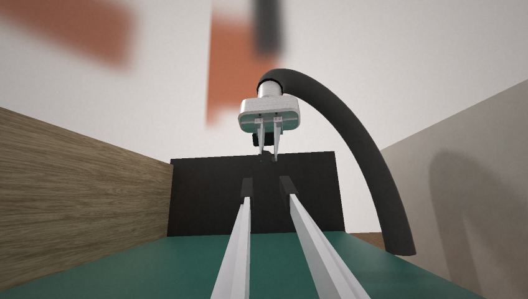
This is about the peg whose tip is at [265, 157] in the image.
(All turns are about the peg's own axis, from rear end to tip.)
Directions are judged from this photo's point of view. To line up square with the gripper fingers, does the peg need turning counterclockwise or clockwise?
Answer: counterclockwise
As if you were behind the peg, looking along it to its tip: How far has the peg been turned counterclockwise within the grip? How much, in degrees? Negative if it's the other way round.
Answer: 11.1
